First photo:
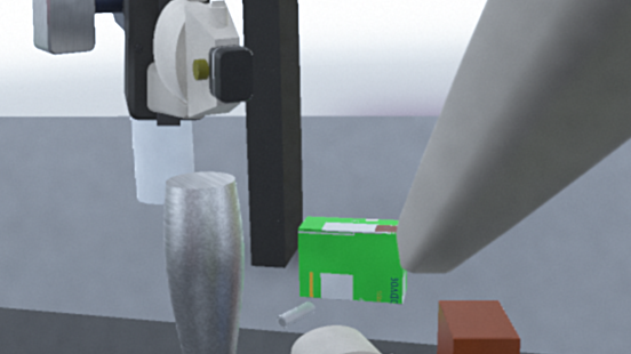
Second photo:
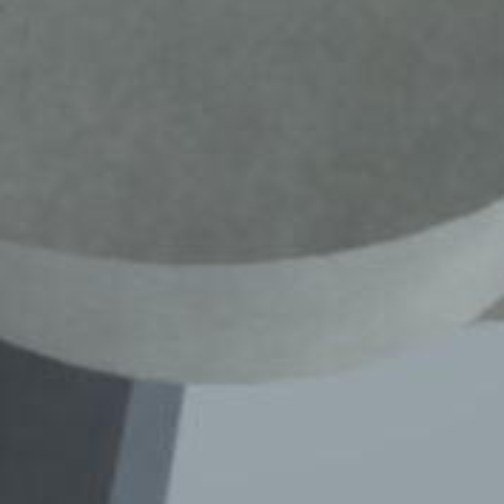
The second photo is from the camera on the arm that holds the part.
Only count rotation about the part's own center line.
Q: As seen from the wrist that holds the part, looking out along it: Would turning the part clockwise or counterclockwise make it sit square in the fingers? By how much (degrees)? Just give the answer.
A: 3.5° counterclockwise
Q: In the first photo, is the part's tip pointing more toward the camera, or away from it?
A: toward
